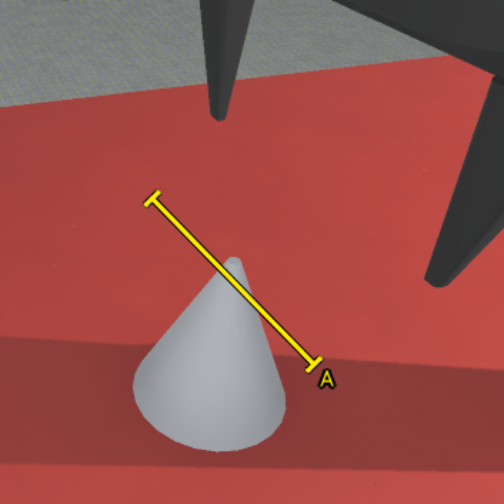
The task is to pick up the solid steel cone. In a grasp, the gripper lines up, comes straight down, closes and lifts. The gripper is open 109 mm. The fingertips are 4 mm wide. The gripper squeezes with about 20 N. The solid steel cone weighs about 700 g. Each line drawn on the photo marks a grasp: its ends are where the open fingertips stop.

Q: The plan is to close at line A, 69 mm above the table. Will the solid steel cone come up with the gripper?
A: No
